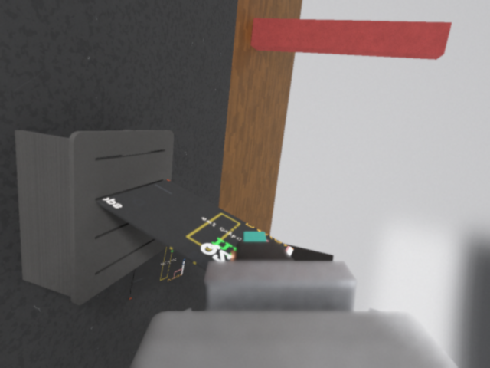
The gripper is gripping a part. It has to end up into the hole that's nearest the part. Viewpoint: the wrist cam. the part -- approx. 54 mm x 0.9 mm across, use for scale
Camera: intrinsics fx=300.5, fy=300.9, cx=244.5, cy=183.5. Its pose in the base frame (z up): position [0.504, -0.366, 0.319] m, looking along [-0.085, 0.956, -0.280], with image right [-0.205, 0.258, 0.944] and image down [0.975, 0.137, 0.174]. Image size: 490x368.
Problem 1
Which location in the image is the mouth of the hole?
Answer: (134, 188)
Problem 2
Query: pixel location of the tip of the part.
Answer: (137, 189)
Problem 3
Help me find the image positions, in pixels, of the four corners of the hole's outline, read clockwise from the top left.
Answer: (97, 198), (162, 179), (162, 181), (97, 200)
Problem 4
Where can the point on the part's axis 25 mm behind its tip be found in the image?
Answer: (175, 211)
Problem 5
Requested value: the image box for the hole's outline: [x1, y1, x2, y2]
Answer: [97, 179, 162, 200]
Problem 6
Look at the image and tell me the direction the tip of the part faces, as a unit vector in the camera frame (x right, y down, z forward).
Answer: [-0.86, -0.45, 0.24]
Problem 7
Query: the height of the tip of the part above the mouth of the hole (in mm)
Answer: 1
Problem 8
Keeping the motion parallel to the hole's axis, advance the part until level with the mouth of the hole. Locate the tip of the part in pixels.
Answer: (134, 188)
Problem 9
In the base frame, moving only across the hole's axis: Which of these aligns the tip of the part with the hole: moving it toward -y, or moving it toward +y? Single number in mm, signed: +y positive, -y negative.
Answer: 0
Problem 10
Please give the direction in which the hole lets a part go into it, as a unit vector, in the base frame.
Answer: [0.00, 0.00, -1.00]
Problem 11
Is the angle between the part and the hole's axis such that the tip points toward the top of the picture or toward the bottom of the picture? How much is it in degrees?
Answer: 16 deg up
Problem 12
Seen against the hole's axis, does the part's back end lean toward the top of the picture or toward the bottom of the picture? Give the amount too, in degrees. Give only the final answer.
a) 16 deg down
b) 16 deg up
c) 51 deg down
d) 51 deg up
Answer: a
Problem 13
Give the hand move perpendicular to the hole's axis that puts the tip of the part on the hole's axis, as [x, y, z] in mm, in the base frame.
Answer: [-0.1, -0.1, 0.0]
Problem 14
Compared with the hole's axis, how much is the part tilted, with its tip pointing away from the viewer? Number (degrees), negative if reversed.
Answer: -3
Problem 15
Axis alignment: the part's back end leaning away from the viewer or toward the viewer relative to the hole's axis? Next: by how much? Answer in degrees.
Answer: 3 deg away
